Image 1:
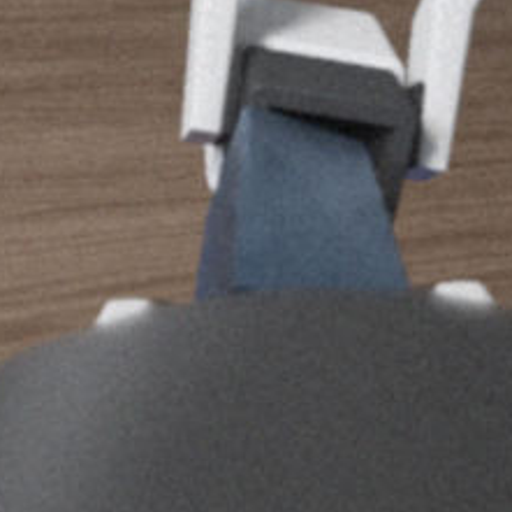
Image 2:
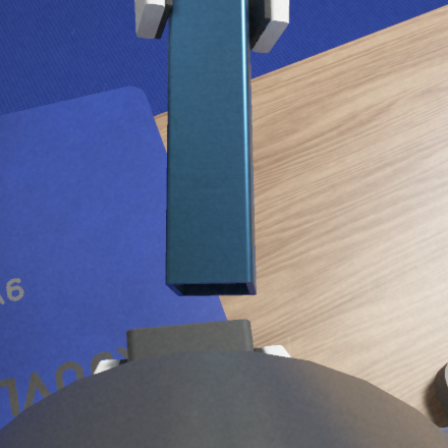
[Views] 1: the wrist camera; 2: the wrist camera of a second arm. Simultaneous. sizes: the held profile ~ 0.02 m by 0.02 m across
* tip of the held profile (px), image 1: (286, 185)
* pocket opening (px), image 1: (319, 176)
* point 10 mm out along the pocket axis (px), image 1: (326, 201)
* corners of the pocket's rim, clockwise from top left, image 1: (269, 105), (397, 126), (368, 246), (243, 225)
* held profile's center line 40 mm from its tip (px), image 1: (291, 270)
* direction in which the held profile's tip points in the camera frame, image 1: [0.04, -0.13, 0.99]
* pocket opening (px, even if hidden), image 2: (188, 336)
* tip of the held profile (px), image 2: (212, 289)
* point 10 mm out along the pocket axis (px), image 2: (185, 295)
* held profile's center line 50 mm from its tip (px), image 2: (211, 99)
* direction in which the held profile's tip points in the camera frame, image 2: [-0.01, 0.97, -0.25]
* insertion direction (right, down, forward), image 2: [0.08, 0.93, -0.36]
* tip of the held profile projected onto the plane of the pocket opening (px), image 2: (217, 332)
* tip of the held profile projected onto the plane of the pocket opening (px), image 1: (280, 160)

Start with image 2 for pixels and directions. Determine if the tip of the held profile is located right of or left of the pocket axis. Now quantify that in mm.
right, 6.8 mm

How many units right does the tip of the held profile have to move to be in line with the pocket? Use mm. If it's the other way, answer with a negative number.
-6.8

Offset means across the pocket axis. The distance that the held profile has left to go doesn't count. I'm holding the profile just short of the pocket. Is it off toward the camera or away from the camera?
It's off toward the camera.

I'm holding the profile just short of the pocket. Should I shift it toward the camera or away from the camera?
I should shift it away from the camera.

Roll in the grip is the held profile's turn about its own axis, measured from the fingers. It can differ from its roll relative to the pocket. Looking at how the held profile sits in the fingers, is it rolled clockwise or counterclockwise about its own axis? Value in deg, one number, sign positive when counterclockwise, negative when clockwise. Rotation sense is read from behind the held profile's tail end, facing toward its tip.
-22.4

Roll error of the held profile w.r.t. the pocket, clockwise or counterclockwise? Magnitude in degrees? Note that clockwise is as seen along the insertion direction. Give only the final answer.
clockwise, 7.8 deg

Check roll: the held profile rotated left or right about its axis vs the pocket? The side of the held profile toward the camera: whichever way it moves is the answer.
left

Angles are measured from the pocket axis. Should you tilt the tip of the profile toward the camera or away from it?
toward

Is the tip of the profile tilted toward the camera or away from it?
away

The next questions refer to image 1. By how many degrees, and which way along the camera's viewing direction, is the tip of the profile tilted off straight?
8.3° away from the camera

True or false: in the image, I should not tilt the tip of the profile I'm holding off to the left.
False

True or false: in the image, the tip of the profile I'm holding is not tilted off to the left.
True
